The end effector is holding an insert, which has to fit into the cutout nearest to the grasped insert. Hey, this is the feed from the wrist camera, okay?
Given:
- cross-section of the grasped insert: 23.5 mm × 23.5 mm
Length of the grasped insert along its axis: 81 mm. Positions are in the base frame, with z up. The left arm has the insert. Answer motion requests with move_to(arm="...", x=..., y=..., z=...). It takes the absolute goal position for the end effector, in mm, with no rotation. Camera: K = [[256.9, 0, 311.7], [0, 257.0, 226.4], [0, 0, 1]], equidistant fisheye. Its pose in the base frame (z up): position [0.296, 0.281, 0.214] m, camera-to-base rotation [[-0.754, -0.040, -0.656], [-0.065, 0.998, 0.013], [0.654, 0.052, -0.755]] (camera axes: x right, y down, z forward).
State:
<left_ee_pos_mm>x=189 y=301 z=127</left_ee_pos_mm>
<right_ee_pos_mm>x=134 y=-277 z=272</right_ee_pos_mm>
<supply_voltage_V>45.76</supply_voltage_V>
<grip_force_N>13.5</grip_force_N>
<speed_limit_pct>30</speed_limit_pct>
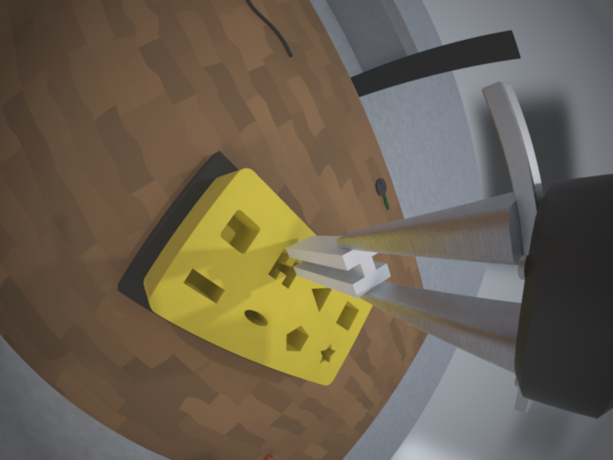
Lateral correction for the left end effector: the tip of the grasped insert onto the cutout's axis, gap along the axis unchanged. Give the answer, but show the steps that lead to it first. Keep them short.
Now at x=189 y=301 z=127
Move by x=8 y=12 z=0
x: 189 + 8 = 197
y: 301 + 12 = 313
z: 127 + 0 = 127
Answer: move_to(arm="left", x=197, y=313, z=127)

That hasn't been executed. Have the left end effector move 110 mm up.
move_to(arm="left", x=189, y=301, z=237)
